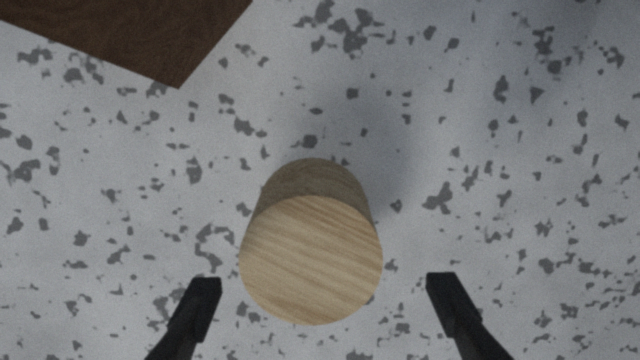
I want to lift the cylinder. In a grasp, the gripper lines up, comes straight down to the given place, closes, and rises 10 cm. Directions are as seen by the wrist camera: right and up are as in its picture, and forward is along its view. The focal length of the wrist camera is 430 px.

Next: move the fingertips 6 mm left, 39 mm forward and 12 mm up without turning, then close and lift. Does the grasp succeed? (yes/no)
yes
